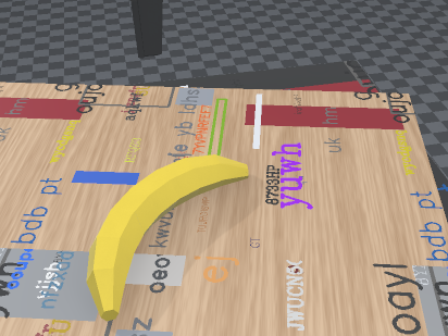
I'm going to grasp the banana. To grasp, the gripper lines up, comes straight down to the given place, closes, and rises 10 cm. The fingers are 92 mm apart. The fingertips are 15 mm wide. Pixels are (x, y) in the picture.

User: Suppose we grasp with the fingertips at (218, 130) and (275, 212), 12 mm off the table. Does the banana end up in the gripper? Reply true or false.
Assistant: false
